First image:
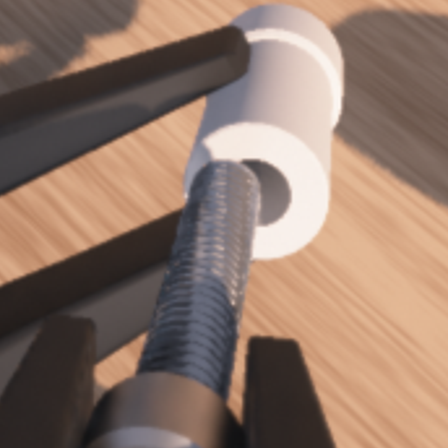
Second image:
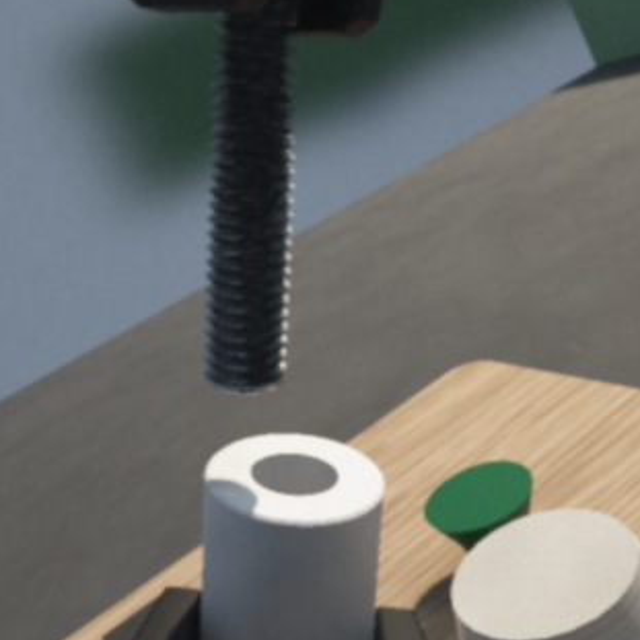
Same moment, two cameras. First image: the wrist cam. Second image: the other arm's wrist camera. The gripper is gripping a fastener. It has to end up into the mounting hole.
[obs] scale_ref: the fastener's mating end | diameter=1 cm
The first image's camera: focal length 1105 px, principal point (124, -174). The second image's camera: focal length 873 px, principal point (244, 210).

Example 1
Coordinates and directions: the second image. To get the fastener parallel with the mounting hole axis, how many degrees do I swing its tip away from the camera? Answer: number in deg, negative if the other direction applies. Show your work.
If it were straight, the fastener would be seen about 68° from end-on
It's seen about 68° from end-on
Its tail end leans 68 - 68 = 0°
Answer: 0

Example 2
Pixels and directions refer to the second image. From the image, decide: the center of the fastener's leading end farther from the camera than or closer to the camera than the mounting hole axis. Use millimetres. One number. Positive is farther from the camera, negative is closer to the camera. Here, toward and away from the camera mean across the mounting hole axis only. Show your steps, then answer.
The second image: tip at (243, 378), mounting hole at (294, 473)
The first image: tip at (226, 190), mounting hole at (254, 193)
Let g be the gap along the axis, d the offset away from the second image's camera, and s the offset to the right in the second image
s ≈ -6.6 mm
In the second image it looks 10.4 mm out along the axis: 0.88 g + 0.47 d + 0.02 s = 10.4
In the first image it looks 0.5 mm out along the axis: 0.47 g - 0.58 d + 0.67 s = 0.5
Solving: g = 11.5 mm, d = 0.8 mm
Answer: 0.8
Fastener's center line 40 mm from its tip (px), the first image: (183, 375)
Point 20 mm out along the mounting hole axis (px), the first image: (241, 266)
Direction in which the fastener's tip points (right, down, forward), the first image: [0.20, -0.16, 0.97]
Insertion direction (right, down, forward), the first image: [0.20, -0.16, 0.97]
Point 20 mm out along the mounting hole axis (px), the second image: (302, 315)
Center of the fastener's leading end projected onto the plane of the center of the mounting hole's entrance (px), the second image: (240, 467)
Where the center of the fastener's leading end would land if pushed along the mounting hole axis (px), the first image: (235, 153)
